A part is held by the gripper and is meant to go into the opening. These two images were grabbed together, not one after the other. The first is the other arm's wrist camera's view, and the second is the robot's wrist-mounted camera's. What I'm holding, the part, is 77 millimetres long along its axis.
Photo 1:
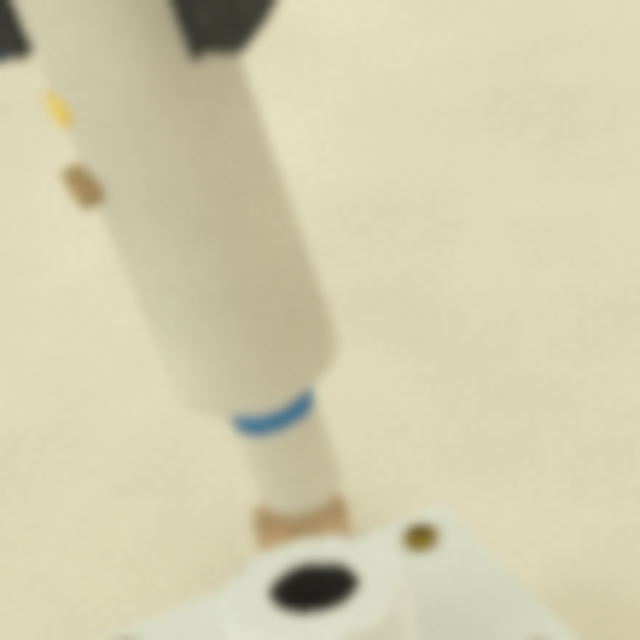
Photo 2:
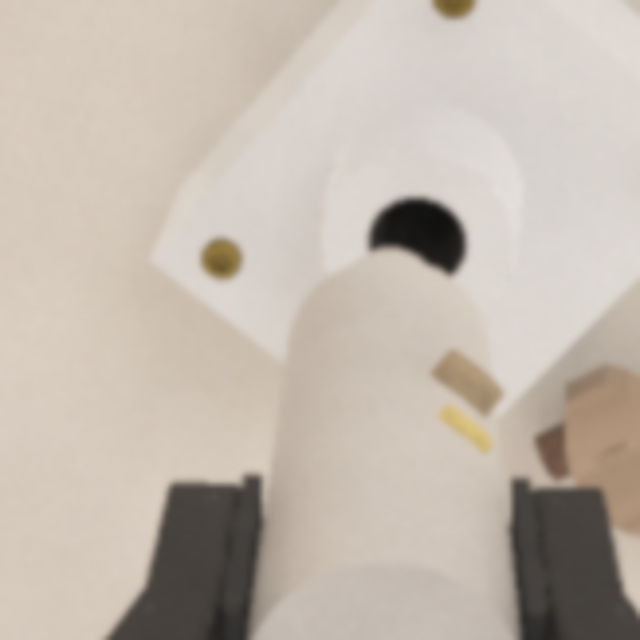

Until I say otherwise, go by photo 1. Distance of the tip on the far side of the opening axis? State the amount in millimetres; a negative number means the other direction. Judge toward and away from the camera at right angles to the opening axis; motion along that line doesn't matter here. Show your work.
Photo 1: tip at (302, 487), opening at (314, 587)
Photo 2: tip at (389, 294), opening at (417, 243)
Let g be the gap along the axis, d the offset away from photo 1's camera, and s the offset to the right in photo 1
s ≈ 0.8 mm
In photo 1 it looks 10.5 mm out along the axis: 0.82 g + 0.57 d = 10.5
In photo 2 it looks -1.7 mm across the axis (right is positive): 0.66 d - 0.75 s = -1.7
Solving: g = 14.0 mm, d = -1.7 mm
Answer: -1.7

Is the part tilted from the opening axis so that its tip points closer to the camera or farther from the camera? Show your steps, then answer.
If it were straight, the part would be seen about 57° from end-on
It's seen about 54° from end-on
Its back end leans 57 - 54 = 3° closer to the camera, so its tip points farther from the camera
Answer: farther

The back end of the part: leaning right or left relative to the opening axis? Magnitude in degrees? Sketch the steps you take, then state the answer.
Tip at (302, 487)
50 mm back along its center line: (147, 74)
If it were straight, that would be at (216, 41)
The difference has a component of 73.9 px left
At about 10.84 px/mm, that's 73.9 / 10.84 = 6.8 mm
Its back end leans asin(6.8 / 50) = 8° that way, so its tip points right
Answer: left, 8°
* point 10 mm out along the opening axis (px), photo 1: (299, 511)
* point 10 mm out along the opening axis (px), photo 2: (409, 286)
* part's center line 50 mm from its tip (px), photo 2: (386, 511)
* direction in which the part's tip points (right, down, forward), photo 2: [-0.01, -0.40, 0.92]
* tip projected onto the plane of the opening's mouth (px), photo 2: (401, 232)
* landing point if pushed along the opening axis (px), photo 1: (323, 595)

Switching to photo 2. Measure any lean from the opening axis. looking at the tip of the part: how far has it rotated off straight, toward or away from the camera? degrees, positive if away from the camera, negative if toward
+8°
